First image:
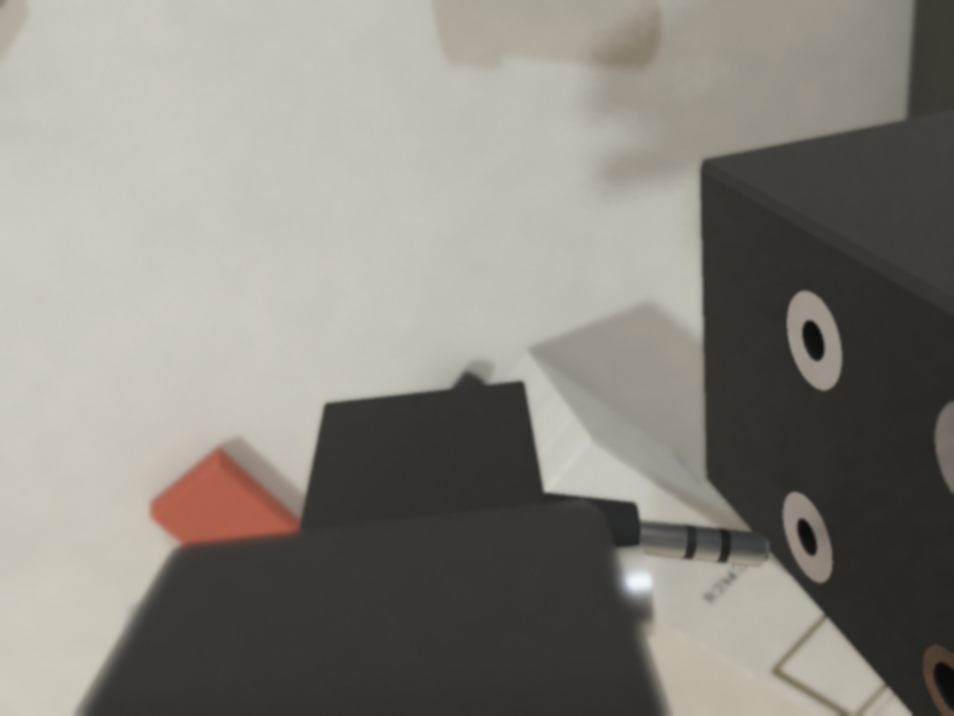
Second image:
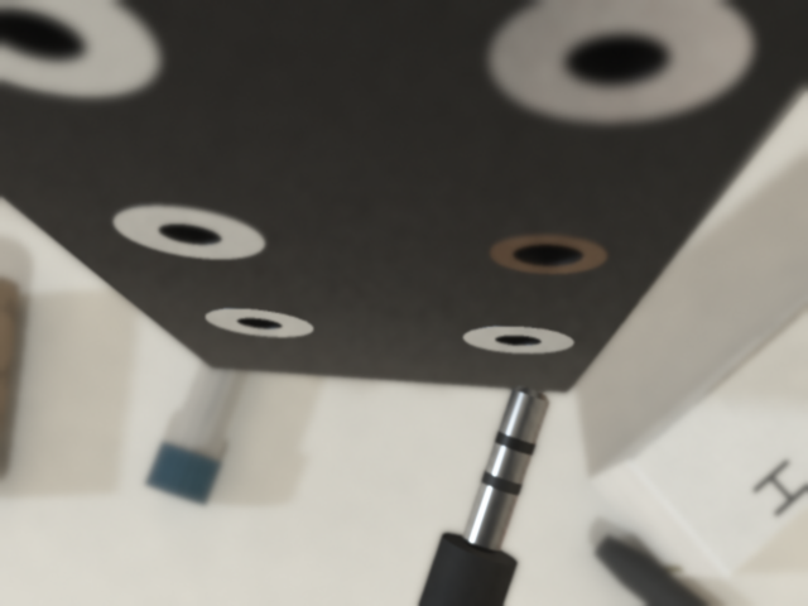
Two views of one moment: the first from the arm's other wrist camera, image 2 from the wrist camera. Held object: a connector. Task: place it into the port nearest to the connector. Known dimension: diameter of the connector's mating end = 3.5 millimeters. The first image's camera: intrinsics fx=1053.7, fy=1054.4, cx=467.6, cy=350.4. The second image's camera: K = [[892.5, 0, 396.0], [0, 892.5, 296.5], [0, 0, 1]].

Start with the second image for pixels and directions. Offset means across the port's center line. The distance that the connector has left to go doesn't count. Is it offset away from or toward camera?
Away
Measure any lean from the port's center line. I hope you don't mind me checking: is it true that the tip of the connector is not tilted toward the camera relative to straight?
No
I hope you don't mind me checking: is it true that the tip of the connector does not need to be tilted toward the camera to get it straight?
Yes
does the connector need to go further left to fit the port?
yes
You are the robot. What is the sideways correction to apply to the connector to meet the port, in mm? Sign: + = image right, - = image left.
-1.4 mm
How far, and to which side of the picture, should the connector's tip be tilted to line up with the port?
16° to the left
